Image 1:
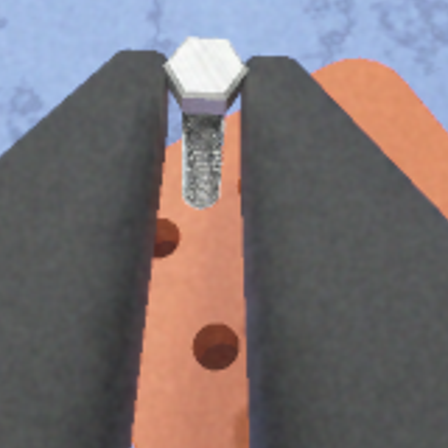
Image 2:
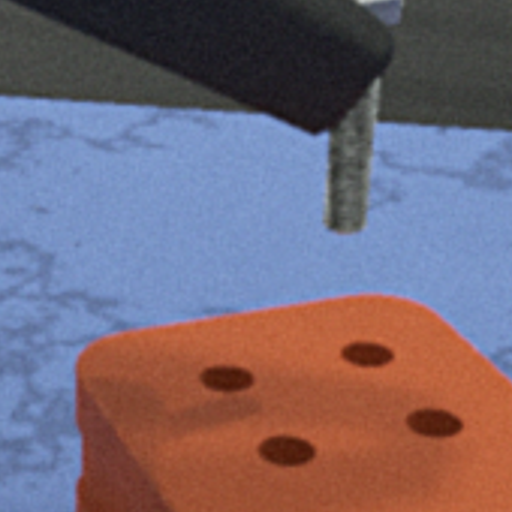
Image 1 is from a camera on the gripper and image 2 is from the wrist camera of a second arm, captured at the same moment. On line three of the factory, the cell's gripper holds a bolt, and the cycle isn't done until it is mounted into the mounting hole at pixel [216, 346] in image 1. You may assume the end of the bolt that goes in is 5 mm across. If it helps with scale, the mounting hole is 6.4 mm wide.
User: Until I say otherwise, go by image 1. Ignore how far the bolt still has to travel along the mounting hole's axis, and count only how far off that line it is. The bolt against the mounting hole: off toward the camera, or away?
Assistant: away
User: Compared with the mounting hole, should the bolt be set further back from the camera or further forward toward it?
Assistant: Further forward
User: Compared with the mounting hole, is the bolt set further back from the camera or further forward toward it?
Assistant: Further back
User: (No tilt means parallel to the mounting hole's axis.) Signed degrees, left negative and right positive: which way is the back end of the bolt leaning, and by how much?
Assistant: +7°
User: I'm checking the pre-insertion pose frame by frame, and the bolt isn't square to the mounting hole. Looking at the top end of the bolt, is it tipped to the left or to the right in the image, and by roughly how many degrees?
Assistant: To the right, about 7°
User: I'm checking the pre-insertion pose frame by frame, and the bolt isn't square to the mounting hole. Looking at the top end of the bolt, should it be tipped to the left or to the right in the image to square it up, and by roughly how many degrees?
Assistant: To the left, about 7°
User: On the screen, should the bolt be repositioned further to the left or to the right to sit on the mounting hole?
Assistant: It should be repositioned further to the left.
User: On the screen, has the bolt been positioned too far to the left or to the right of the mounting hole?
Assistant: It has been positioned too far to the right.
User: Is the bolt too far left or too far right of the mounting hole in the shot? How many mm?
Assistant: Right, 3.1 mm
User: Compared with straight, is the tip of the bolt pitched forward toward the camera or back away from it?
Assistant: The tip is pitched back away from the camera.
